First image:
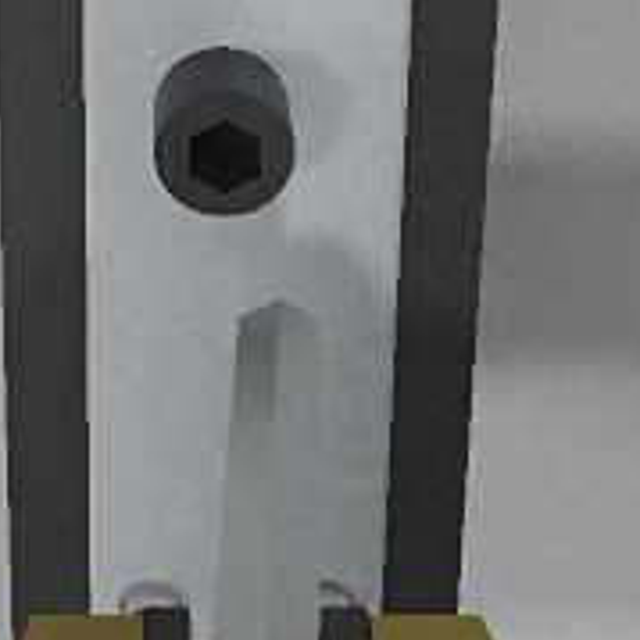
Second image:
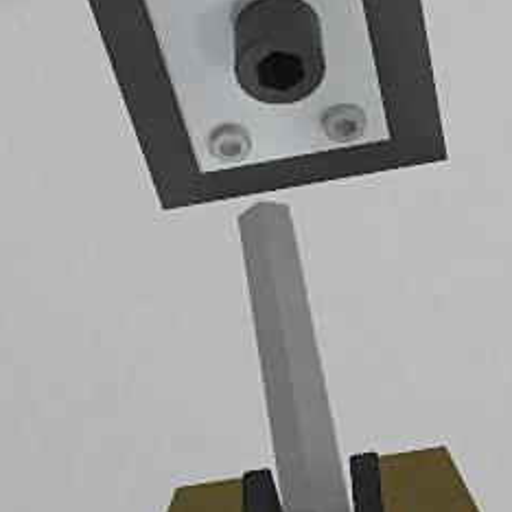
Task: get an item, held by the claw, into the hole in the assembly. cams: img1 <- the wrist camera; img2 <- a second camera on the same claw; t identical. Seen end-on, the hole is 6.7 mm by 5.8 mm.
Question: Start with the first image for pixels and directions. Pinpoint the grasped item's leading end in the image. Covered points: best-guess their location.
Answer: x=279, y=337

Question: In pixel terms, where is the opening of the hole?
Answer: x=225, y=157

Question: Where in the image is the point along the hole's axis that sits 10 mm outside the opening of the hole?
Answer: x=230, y=220

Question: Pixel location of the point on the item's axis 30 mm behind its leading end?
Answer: x=266, y=614

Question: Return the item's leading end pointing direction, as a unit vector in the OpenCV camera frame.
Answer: [0.09, -0.27, 0.96]

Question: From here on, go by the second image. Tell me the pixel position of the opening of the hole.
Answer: x=280, y=71

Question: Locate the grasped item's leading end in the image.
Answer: x=265, y=217

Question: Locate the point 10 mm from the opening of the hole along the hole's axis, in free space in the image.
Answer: x=283, y=123

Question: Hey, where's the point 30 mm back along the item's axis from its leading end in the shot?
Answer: x=311, y=473

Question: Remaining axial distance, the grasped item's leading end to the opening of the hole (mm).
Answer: 25.2 mm

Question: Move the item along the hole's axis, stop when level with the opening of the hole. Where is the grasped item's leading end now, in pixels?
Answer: x=258, y=72

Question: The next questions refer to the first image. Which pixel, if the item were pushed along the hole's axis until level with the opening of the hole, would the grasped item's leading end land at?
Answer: x=258, y=161

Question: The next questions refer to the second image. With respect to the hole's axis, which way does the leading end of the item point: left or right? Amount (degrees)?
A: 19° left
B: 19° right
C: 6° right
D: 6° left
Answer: D

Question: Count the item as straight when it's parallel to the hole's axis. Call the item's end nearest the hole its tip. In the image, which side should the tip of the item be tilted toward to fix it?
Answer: Right

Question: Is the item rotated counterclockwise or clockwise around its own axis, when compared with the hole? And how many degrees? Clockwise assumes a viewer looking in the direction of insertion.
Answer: 0°

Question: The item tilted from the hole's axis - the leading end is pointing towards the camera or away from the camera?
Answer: towards

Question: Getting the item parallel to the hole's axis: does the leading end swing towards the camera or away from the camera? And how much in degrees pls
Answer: away, 3°
